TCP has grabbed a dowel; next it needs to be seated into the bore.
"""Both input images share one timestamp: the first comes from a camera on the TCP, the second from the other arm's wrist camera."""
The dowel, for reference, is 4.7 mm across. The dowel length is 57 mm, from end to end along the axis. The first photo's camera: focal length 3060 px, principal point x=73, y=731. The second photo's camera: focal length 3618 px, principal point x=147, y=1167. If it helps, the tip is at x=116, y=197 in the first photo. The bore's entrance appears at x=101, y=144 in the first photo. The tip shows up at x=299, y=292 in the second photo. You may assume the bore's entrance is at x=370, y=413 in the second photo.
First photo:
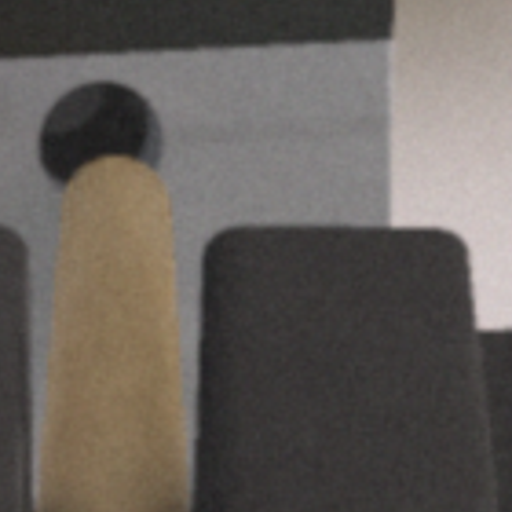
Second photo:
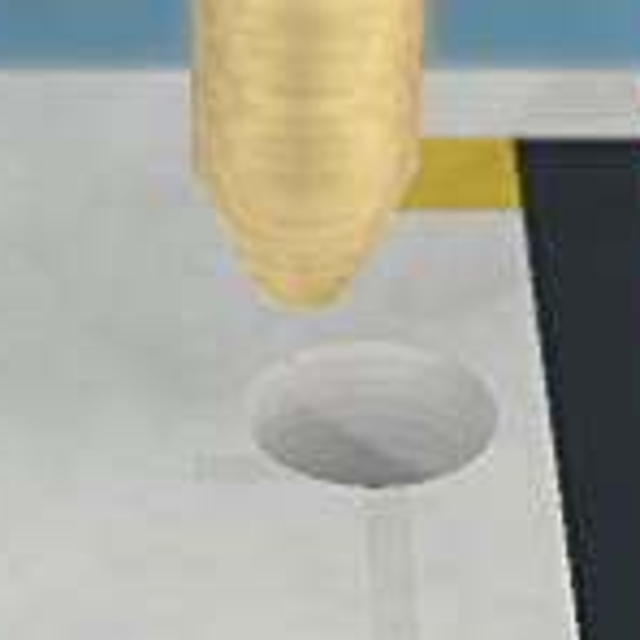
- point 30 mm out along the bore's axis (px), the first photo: x=234, y=323
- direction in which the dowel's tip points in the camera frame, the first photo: [0.02, -0.39, 0.92]
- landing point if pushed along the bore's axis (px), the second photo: x=294, y=416
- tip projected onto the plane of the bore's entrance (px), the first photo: x=105, y=181

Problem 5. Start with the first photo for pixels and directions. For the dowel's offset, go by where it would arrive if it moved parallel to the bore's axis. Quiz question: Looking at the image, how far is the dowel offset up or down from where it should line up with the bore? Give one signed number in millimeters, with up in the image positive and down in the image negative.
-1.6 mm

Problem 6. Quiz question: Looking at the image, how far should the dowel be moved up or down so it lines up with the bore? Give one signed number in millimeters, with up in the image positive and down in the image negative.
+1.6 mm

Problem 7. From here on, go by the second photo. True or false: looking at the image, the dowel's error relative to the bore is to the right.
False
